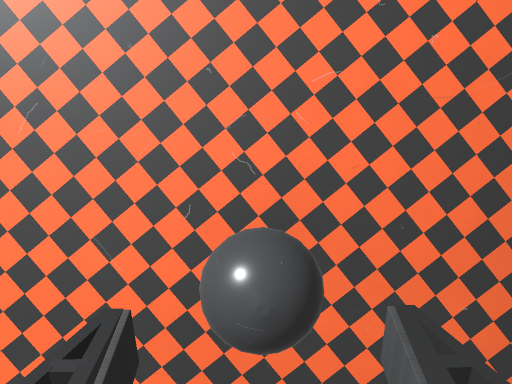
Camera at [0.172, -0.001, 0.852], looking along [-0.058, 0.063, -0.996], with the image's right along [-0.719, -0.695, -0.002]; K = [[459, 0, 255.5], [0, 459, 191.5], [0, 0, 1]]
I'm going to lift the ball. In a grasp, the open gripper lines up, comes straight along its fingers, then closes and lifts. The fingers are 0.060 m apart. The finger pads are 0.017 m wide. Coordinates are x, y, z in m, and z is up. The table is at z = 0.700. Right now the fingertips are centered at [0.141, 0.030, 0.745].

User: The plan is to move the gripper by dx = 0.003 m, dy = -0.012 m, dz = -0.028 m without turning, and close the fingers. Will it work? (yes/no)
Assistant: yes
